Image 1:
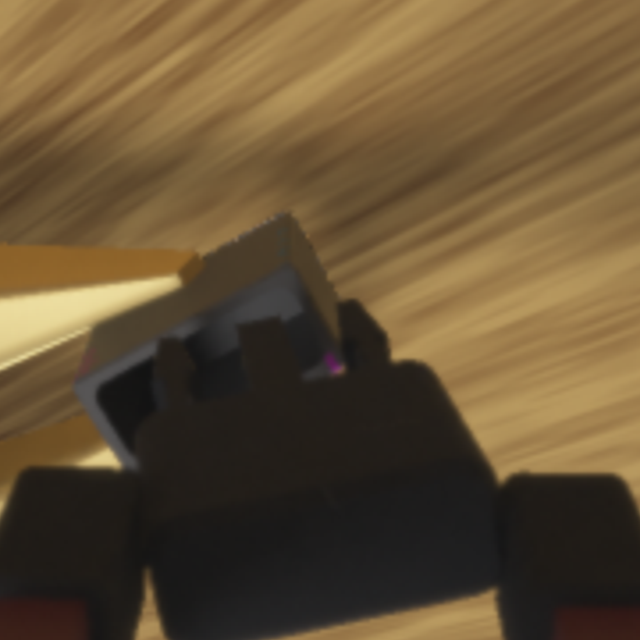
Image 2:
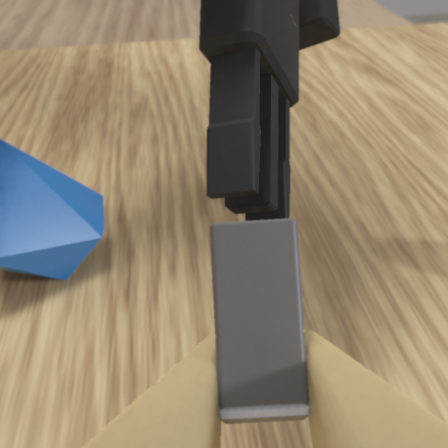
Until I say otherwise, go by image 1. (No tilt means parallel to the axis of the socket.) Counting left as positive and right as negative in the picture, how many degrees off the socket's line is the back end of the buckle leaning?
-6°
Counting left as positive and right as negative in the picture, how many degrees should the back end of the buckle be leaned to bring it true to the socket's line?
6°
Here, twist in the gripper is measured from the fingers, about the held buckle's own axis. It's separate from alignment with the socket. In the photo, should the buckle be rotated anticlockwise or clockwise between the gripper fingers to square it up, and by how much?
It should be rotated 11° clockwise between the fingers.
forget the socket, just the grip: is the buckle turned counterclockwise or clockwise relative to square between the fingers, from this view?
counterclockwise
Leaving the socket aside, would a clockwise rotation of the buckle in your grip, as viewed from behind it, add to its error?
No
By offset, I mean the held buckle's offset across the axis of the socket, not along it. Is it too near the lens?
Yes
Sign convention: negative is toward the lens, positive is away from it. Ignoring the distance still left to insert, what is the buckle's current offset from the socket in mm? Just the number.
-3.6
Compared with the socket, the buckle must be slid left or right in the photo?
Left
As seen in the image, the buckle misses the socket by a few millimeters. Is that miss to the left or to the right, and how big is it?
To the right, 5.1 mm
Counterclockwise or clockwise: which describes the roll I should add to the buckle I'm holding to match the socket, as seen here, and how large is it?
Counterclockwise, 19°.
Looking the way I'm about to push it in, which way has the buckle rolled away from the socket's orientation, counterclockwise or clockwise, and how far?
Clockwise, 19°.
